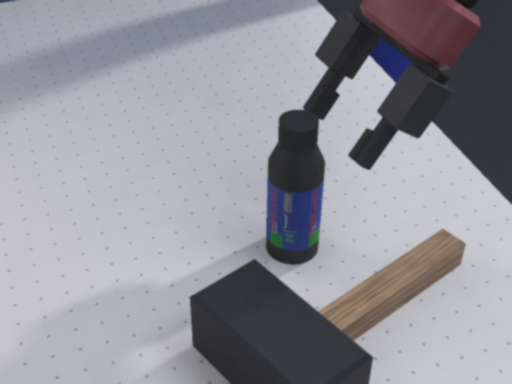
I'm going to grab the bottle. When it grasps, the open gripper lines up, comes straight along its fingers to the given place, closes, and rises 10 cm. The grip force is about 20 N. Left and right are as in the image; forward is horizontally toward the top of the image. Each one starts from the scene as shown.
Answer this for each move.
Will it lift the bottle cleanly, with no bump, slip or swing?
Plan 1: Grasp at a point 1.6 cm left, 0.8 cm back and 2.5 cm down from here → Yes.
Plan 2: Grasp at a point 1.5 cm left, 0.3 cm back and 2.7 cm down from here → Yes.
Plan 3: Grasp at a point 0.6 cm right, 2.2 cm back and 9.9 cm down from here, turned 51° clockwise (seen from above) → No.
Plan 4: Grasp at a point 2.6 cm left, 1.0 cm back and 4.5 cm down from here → Yes.
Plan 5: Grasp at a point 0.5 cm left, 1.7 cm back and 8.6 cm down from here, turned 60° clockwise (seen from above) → No.
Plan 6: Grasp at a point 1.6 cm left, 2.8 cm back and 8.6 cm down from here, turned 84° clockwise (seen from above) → No.
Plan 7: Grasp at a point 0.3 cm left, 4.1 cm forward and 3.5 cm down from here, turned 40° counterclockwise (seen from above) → No.
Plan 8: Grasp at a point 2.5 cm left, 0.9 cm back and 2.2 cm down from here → Yes.
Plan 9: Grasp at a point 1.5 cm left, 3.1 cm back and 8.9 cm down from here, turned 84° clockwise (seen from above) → No.
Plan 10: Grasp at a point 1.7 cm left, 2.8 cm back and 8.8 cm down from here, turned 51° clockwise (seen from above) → No.
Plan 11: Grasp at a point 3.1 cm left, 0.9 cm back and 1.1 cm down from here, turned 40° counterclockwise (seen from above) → Yes.
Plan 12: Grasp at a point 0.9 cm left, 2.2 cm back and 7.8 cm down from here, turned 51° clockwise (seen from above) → No.
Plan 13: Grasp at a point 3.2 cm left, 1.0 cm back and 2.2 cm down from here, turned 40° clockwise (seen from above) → Yes.
